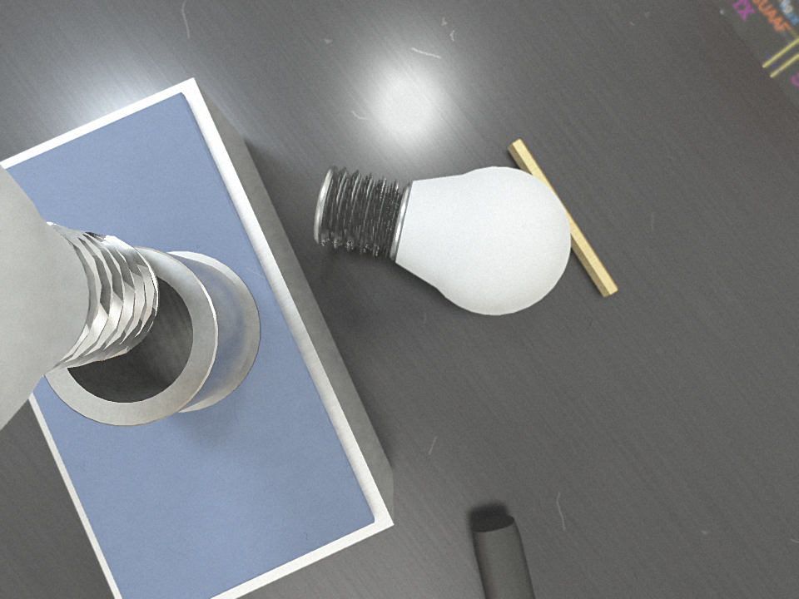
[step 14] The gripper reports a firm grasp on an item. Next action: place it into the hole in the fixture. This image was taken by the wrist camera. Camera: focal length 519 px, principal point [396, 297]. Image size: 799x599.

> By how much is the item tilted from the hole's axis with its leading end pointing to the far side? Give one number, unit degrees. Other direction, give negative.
-1
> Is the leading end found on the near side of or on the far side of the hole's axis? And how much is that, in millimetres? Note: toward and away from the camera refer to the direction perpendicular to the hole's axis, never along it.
far side, 4.9 mm
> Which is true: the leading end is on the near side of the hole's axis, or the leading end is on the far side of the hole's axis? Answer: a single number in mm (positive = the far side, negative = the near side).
4.9
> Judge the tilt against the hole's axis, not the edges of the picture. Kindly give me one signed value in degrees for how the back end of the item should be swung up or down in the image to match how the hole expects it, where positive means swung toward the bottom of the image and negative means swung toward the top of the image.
-2°
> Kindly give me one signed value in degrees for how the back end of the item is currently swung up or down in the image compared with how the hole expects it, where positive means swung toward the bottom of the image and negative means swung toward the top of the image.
+2°
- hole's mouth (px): [126, 335]
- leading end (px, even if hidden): [100, 297]
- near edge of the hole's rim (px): [193, 335]
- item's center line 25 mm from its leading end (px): [10, 297]
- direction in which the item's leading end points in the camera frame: [0.00, 0.00, 1.00]
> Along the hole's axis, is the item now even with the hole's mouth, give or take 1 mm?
yes
